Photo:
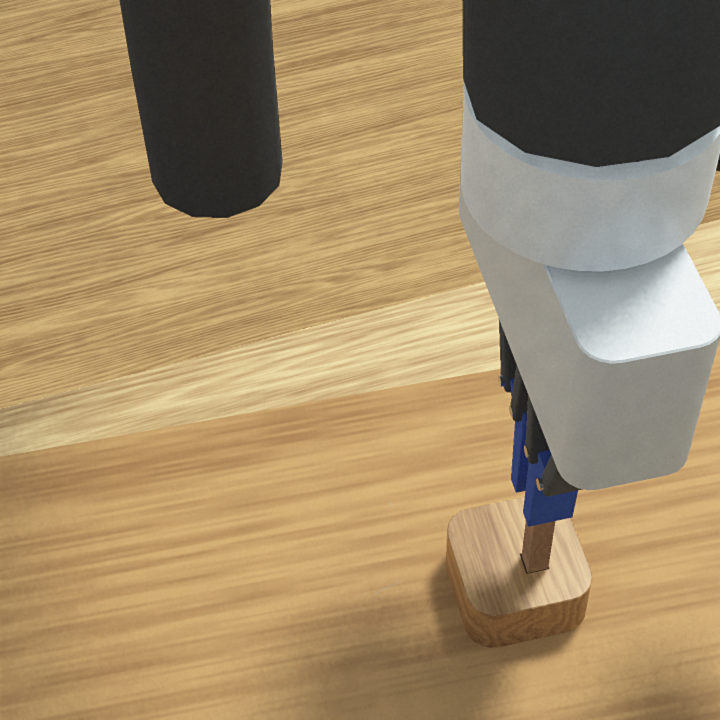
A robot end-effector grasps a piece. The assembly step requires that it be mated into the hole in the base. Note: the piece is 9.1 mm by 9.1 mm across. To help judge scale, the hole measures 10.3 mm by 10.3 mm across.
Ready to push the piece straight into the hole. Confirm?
Yes. It's lined up and straight, so slide it straight in.
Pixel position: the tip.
(534, 561)
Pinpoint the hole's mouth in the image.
(534, 561)
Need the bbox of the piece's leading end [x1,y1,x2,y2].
[521, 550, 548, 572]
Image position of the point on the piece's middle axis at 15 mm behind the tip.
(537, 543)
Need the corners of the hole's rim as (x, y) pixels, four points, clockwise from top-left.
(519, 553), (542, 548), (549, 569), (526, 574)
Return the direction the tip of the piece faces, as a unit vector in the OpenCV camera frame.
[0.03, 0.64, 0.77]
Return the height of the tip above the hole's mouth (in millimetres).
0.2 mm
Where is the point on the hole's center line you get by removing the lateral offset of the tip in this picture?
(534, 561)
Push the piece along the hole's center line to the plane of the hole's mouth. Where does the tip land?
(534, 562)
